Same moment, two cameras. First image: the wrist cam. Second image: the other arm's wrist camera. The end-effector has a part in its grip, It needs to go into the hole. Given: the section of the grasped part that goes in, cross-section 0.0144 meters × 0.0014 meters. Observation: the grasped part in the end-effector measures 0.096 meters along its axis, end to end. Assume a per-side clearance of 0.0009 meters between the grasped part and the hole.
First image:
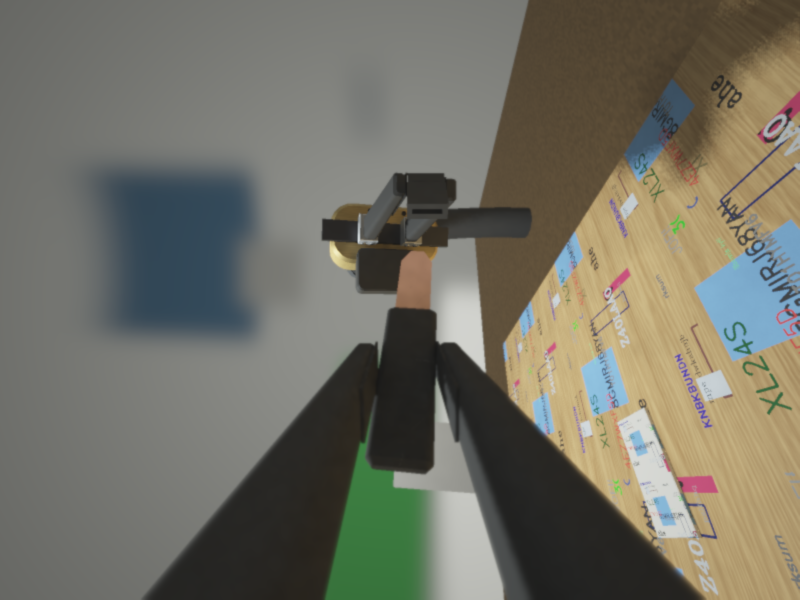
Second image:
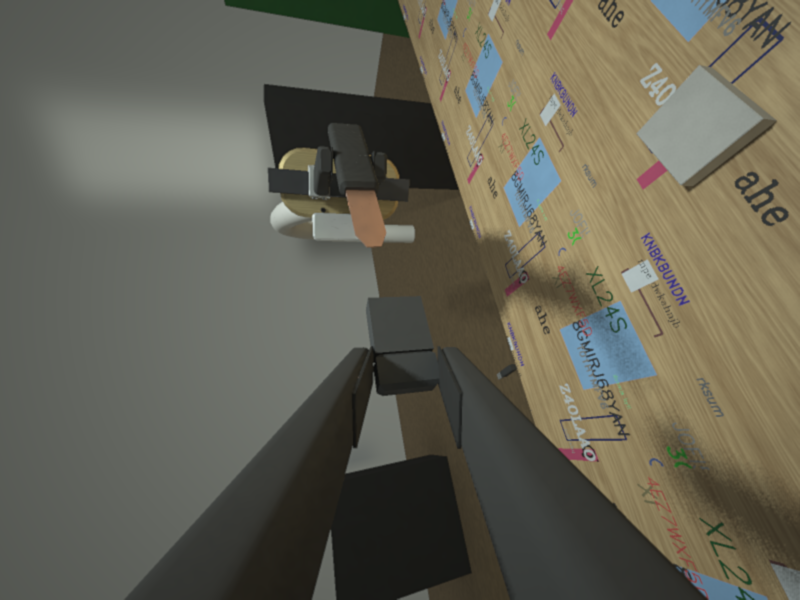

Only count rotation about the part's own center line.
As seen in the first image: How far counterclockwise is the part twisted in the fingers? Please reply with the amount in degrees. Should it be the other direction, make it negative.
0
